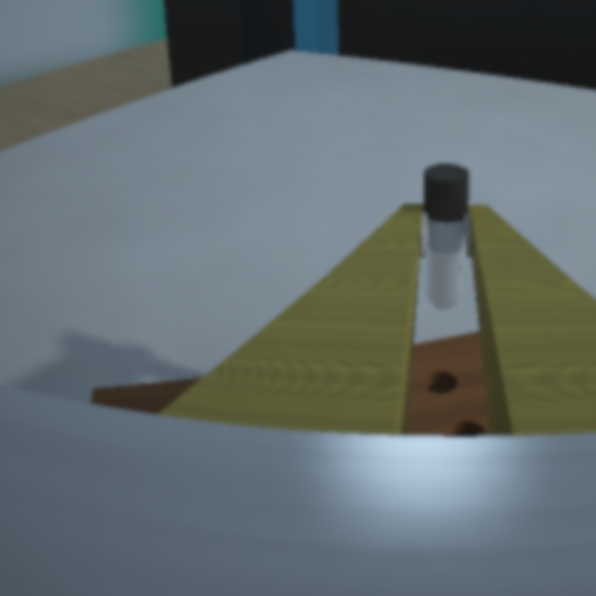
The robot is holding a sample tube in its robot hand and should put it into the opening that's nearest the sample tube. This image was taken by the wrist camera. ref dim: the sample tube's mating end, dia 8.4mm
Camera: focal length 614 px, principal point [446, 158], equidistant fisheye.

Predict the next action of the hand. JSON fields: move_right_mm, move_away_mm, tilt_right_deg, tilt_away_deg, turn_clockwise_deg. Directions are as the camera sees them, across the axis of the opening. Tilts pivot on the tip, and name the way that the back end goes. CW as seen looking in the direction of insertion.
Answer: {"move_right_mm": -0.4, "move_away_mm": -0.1, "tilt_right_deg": 0, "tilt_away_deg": 0, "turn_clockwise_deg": 0}
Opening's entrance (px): [440, 382]
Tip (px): [443, 306]
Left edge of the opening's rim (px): [423, 381]
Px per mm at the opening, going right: 3.6
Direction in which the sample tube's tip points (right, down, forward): [-0.02, 0.93, 0.37]
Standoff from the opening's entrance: 26 mm
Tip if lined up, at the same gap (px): [441, 306]
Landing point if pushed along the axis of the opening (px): [442, 381]
